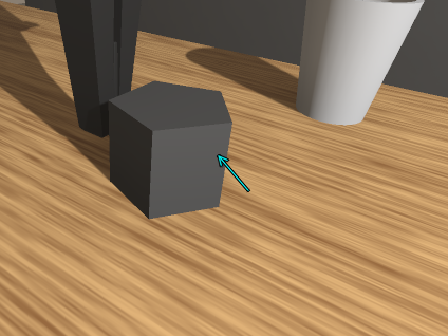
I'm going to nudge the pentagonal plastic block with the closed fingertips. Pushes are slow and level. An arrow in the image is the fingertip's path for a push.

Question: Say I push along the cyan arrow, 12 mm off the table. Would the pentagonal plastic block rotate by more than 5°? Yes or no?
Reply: Yes
